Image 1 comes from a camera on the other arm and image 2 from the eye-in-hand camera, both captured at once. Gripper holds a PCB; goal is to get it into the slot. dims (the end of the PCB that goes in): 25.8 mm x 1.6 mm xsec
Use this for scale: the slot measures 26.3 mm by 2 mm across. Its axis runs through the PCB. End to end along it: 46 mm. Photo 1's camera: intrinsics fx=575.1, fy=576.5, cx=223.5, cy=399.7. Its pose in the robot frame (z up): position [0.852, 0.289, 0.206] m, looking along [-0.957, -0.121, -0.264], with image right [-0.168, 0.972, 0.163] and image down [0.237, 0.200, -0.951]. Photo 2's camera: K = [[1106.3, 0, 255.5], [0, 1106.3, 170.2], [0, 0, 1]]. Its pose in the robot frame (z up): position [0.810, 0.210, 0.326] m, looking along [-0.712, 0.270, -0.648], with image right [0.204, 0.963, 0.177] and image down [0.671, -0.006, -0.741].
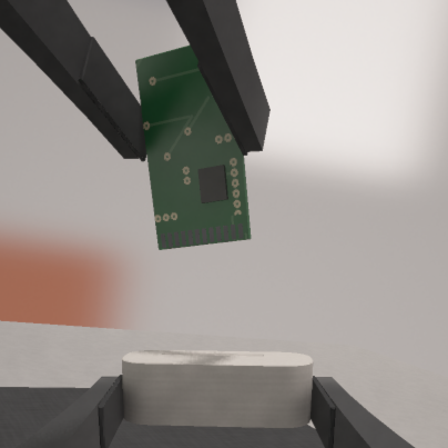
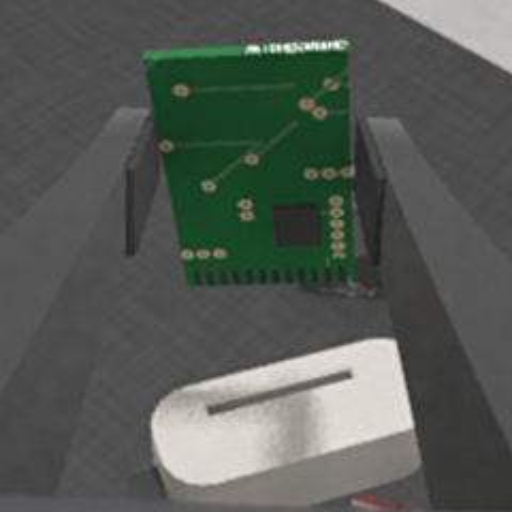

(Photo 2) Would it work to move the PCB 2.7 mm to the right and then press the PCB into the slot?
No. Swing the PCB's rear end 6 degrees to the right, pivoting on its tip. Turn it 20 degrees anticlockwise, as seen from its rear end. Then make that move, and push it straight in.

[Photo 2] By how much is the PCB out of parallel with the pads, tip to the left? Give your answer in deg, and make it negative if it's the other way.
-6

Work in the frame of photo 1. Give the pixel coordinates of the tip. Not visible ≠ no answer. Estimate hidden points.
(203, 244)

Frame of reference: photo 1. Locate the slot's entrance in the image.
(212, 354)

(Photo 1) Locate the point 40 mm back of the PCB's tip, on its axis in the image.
(185, 74)

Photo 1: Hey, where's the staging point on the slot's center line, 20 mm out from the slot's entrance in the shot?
(212, 278)

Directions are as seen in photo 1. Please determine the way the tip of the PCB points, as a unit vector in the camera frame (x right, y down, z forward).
[0.10, 0.97, 0.23]

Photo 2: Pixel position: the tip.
(270, 281)

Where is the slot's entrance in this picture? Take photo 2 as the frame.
(280, 390)

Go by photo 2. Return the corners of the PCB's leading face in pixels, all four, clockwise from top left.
(188, 280), (354, 274), (354, 282), (187, 288)

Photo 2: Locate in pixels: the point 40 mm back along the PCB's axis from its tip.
(248, 84)

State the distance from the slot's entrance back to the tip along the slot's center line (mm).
28.4 mm

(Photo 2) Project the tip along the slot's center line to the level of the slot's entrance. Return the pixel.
(264, 389)

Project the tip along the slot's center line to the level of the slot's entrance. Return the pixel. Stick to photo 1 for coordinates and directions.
(203, 353)

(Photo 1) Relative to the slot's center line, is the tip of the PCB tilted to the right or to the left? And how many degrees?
right, 6 degrees

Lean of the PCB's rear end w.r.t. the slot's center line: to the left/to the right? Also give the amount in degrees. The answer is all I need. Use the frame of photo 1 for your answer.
left, 6 degrees

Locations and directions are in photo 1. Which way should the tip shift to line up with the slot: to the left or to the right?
right

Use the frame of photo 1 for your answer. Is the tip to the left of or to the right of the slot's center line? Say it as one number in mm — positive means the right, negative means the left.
-2.5
